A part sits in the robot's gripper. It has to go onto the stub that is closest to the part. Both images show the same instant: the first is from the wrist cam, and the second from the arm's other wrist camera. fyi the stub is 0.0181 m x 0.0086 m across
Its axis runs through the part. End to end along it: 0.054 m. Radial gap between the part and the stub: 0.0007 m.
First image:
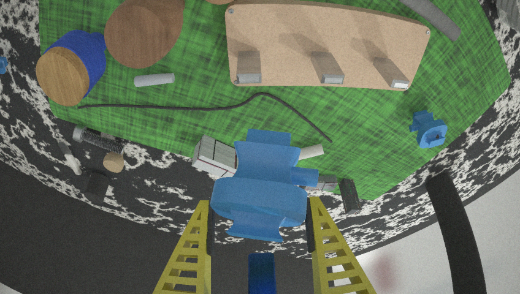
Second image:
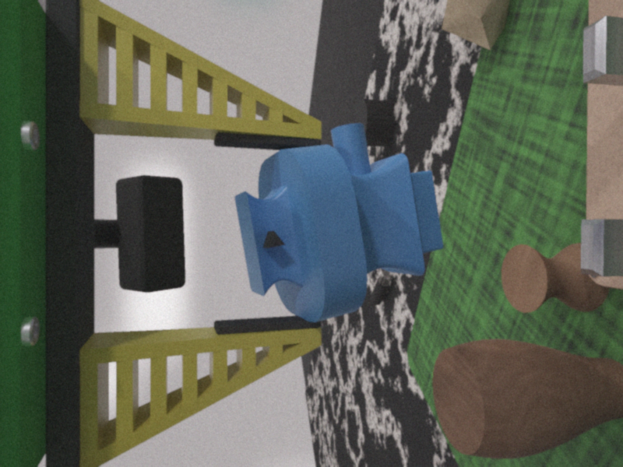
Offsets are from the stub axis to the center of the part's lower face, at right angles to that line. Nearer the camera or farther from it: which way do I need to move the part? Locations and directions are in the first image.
Nearer the camera.
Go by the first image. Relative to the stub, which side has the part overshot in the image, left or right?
Right
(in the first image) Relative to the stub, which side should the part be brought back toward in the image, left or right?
Left
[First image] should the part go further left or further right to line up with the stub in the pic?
further left
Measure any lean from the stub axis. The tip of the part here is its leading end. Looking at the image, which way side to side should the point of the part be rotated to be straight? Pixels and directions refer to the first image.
Left
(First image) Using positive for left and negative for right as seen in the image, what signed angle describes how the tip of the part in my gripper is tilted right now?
-10°
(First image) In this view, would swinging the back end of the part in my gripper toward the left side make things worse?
Yes
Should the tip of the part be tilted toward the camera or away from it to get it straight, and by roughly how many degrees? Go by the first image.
Away from the camera, 11°
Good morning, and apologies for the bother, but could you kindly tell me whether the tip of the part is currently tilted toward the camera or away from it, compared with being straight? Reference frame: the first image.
Toward
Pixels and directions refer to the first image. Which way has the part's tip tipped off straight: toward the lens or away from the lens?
Toward the lens, by 11°.
